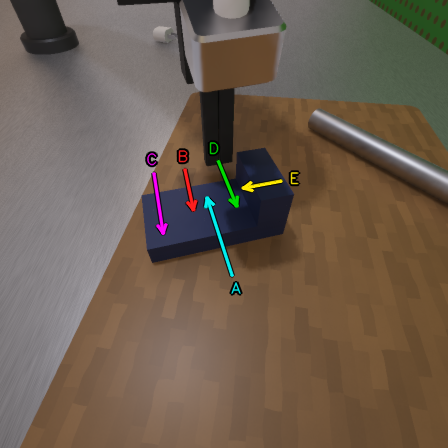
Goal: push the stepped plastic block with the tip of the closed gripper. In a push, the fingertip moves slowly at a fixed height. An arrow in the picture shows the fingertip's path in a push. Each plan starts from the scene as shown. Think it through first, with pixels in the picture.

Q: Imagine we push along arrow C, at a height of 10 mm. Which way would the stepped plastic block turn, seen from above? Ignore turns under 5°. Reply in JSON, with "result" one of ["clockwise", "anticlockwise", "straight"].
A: Center of mass: (224, 207)
Path: (154, 173) to (163, 233)
Looking along the push, its line passes 49 mm right of the center of mass.
Pushing on the right turns it counterclockwise.
Answer: {"result": "anticlockwise"}

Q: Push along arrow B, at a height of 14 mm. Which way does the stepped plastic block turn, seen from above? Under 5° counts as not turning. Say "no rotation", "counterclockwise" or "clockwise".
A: Center of mass: (224, 207)
Path: (185, 169) to (193, 209)
Looking along the push, its line passes 24 mm right of the center of mass.
Pushing on the right turns it counterclockwise.
Answer: counterclockwise
